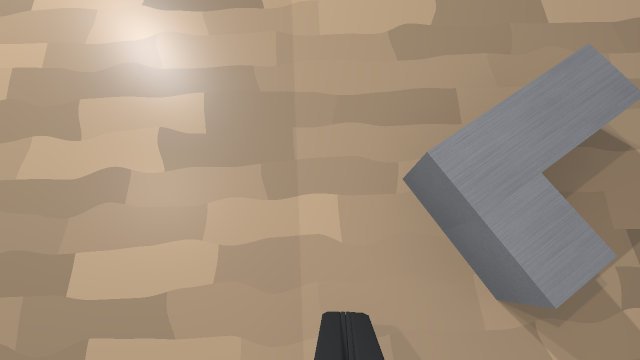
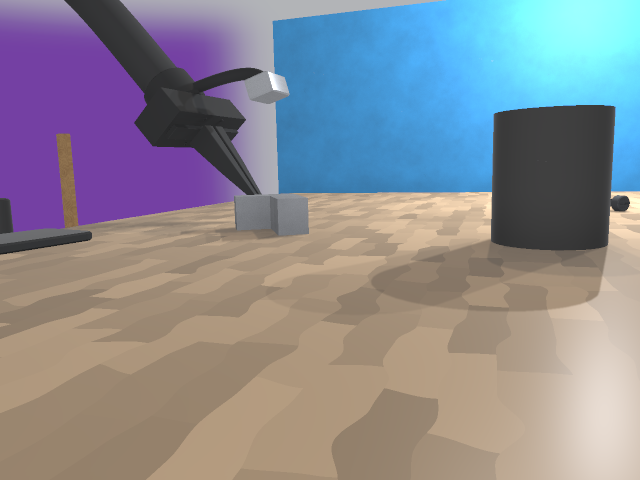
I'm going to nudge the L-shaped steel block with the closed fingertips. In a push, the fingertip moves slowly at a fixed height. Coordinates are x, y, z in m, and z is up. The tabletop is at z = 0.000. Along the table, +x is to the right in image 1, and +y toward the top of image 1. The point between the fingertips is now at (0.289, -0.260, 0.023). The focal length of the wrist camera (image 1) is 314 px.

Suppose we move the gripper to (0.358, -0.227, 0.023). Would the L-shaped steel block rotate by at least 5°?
Yes
